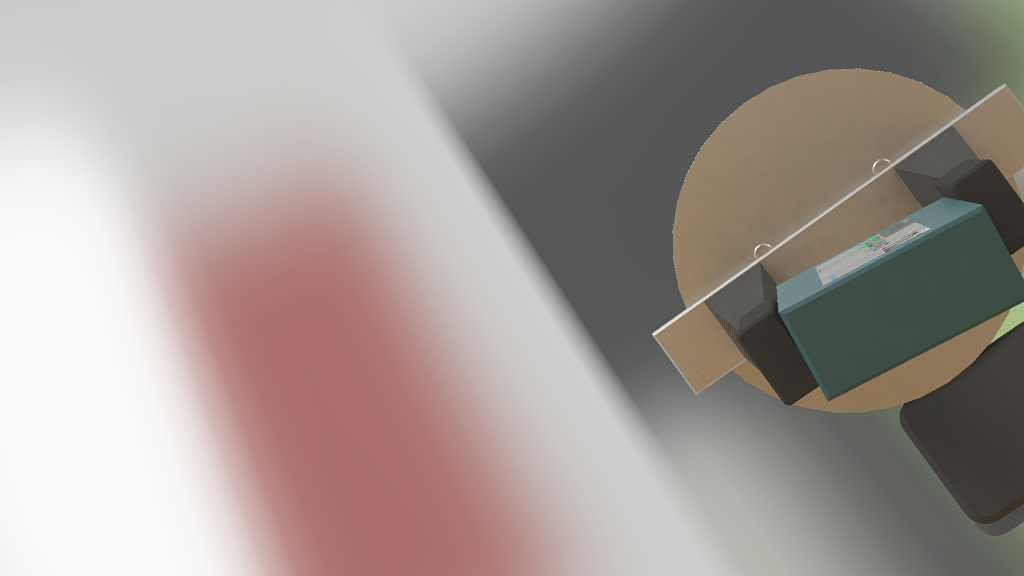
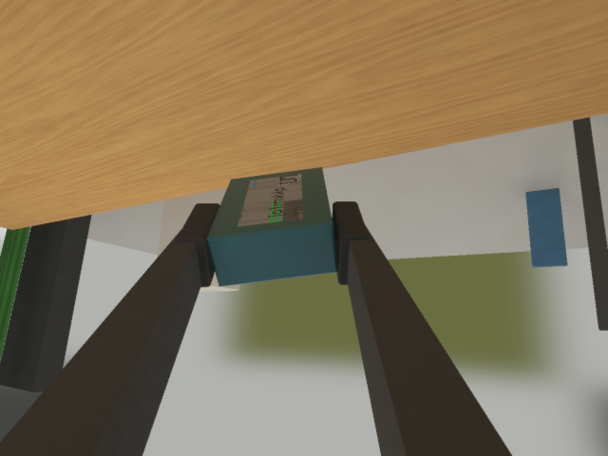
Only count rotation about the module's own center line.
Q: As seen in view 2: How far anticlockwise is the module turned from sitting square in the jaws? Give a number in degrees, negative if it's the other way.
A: +7
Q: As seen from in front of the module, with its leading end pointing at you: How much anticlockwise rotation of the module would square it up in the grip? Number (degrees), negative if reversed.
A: +7
